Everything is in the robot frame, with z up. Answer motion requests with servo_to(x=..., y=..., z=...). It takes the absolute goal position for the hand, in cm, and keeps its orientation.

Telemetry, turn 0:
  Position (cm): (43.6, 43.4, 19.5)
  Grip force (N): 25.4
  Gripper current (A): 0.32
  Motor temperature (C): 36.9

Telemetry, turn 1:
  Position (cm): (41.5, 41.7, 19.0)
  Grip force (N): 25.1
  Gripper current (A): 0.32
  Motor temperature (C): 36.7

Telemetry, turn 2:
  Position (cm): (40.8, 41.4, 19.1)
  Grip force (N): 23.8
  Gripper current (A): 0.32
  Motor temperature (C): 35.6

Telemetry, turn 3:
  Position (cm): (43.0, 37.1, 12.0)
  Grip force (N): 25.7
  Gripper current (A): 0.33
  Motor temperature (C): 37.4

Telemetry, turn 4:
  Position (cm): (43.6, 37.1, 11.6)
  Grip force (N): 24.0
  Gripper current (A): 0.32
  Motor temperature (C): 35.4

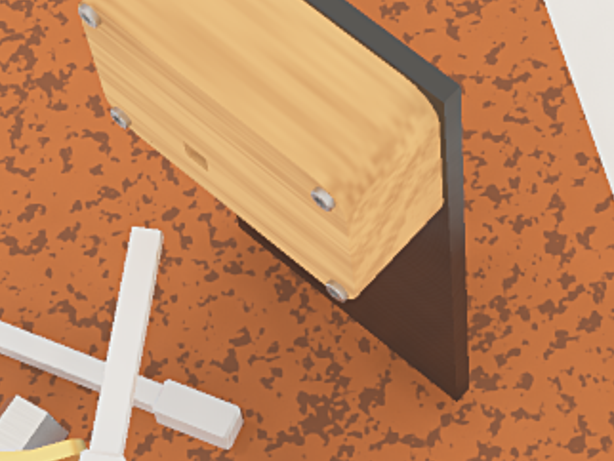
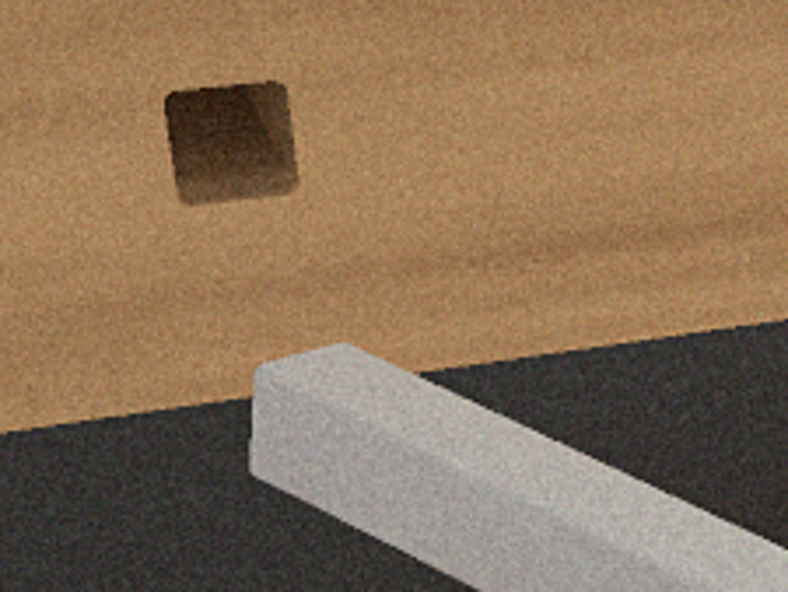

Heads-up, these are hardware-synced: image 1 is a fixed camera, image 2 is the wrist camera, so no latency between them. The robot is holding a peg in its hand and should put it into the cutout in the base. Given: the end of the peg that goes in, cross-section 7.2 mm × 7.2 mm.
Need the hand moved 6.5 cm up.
servo_to(x=43.6, y=37.1, z=18.1)
